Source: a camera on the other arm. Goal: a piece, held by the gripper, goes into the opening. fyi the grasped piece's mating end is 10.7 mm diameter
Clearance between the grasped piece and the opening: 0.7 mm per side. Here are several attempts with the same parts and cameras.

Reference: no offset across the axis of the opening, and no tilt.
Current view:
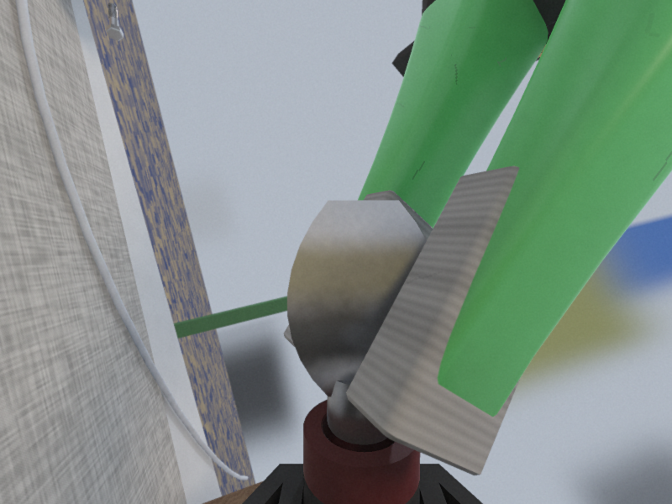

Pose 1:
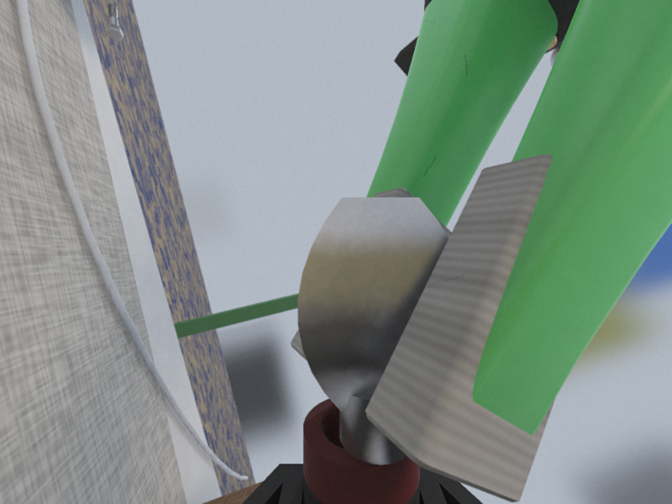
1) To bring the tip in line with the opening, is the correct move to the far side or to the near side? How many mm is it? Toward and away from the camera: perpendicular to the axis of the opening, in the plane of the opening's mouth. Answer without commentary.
3.6 mm to the far side

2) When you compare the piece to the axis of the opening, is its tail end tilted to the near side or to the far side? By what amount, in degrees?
0.0°

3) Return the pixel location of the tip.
[376, 438]

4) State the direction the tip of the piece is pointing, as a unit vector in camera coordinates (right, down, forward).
[0.00, 1.00, 0.06]

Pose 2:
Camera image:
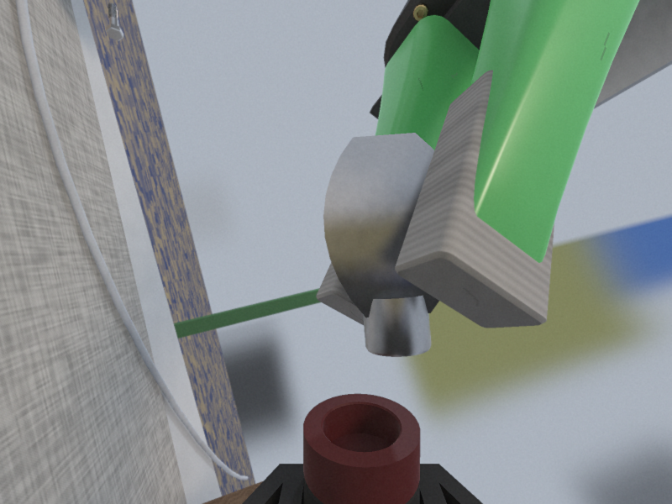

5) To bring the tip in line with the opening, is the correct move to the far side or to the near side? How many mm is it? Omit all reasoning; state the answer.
3.7 mm to the near side

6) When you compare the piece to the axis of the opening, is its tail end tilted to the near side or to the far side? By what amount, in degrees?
5.3° to the far side

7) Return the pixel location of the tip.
[398, 347]

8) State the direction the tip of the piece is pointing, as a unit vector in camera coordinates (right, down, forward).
[0.07, 1.00, -0.04]

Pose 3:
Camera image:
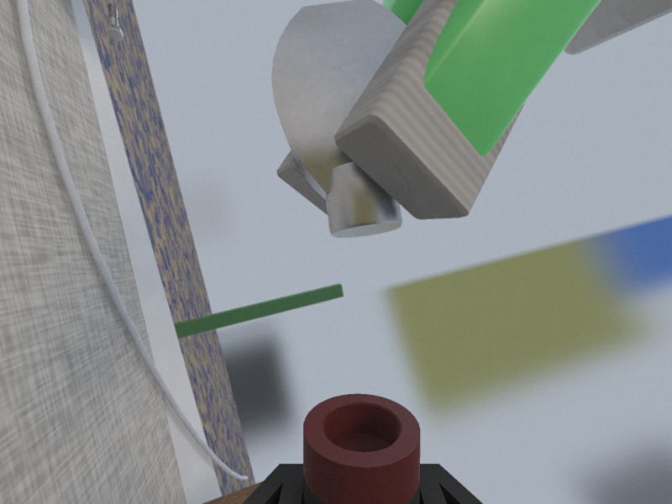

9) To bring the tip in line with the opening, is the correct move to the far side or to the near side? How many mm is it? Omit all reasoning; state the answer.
1.4 mm to the far side

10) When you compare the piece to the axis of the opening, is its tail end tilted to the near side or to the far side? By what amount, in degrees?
8.8° to the far side

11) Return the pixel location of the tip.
[366, 231]

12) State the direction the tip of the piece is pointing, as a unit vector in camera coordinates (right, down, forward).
[0.13, 0.99, -0.10]

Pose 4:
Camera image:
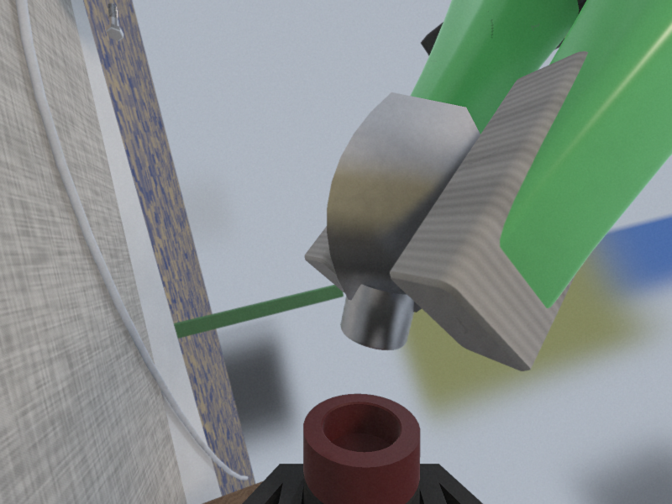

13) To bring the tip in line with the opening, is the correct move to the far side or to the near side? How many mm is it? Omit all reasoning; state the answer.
1.3 mm to the near side

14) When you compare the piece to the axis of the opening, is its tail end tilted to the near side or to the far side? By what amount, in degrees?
5.4° to the near side

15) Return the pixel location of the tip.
[372, 333]

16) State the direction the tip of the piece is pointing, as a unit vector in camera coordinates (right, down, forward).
[-0.19, 0.97, 0.17]
